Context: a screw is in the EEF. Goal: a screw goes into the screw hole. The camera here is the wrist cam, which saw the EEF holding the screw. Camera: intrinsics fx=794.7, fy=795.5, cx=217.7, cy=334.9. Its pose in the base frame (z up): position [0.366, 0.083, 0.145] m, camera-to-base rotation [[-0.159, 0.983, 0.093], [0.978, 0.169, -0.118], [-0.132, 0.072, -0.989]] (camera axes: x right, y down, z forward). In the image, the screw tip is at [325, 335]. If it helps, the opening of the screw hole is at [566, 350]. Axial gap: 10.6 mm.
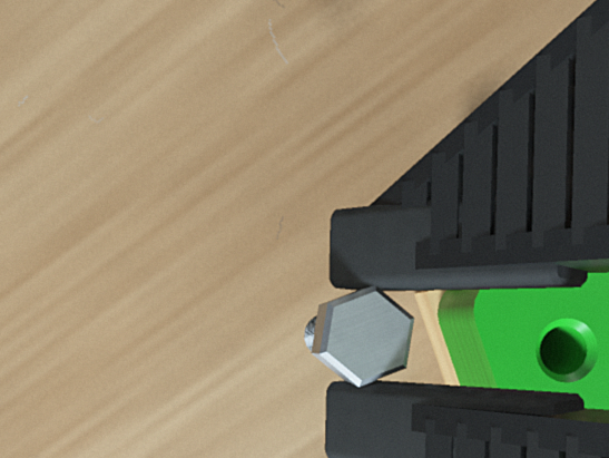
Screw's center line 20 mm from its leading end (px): [360, 335]
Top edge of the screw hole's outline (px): [568, 325]
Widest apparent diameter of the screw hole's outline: 49 px
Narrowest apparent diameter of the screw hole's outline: 48 px
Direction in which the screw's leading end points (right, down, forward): [-0.05, 0.00, 1.00]
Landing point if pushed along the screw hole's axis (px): [311, 335]
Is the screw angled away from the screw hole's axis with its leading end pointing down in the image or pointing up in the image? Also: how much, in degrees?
0 degrees
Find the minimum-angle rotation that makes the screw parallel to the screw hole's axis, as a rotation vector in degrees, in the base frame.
[0, 0, 0]
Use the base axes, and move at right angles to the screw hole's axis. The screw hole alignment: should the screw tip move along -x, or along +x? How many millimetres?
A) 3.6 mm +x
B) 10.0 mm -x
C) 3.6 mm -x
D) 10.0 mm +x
C
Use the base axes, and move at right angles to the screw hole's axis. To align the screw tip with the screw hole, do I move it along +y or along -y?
+y
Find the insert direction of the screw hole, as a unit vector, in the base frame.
[0.10, -0.18, -0.98]
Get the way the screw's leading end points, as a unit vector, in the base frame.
[0.10, -0.17, -0.98]
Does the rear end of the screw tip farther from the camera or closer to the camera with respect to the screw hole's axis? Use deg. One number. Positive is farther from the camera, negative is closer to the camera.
0
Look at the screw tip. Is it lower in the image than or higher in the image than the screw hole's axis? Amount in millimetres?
Higher, 0.6 mm
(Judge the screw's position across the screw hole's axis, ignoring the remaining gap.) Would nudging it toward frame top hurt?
Yes
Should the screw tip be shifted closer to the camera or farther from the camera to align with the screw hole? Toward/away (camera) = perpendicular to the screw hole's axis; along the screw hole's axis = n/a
Farther
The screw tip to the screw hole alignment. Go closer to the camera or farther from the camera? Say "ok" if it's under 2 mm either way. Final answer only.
Farther
